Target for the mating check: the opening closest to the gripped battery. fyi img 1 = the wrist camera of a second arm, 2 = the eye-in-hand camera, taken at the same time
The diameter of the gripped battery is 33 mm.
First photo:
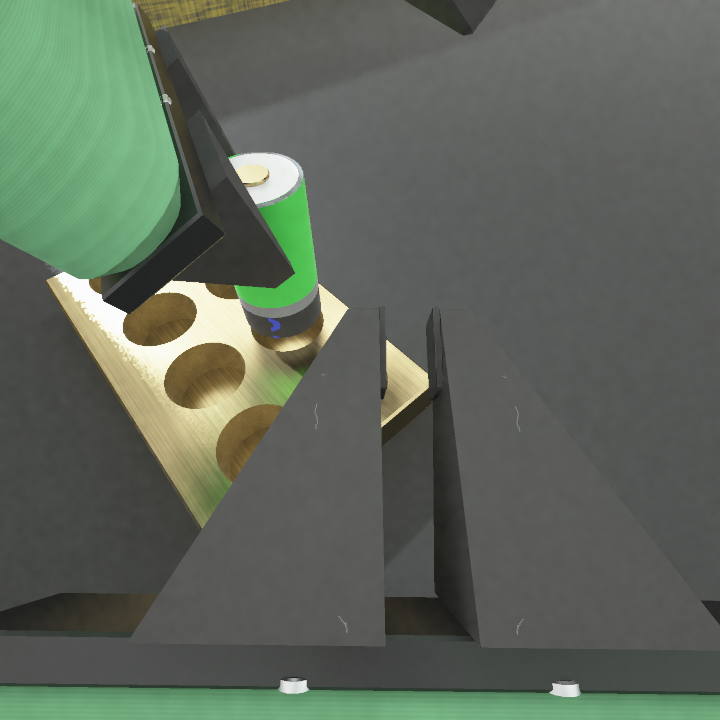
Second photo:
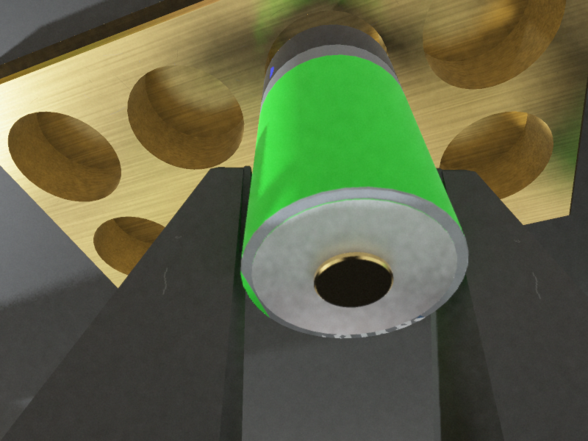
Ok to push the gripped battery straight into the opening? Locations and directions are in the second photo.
Yes. It's lined up and straight, so slide it straight in.
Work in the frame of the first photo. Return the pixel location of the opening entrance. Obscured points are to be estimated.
[287, 322]
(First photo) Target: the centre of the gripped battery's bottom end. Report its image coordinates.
[283, 309]
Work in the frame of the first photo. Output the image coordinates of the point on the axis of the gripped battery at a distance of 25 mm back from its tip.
[273, 265]
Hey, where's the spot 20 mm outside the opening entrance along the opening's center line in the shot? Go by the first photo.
[279, 290]
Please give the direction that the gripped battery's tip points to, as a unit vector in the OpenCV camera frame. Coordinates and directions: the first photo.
[0.01, 0.58, 0.81]
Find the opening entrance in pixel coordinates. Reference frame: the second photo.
[326, 77]
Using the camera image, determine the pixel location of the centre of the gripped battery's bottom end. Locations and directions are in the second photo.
[328, 92]
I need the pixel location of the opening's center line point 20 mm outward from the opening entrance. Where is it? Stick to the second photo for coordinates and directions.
[331, 113]
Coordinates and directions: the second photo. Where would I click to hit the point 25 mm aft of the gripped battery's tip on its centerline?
[335, 145]
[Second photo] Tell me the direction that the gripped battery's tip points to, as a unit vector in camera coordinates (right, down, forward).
[0.01, -0.67, 0.74]
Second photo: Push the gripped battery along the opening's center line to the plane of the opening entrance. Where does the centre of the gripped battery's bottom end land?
[326, 78]
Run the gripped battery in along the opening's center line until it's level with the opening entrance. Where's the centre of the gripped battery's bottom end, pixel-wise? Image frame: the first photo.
[286, 322]
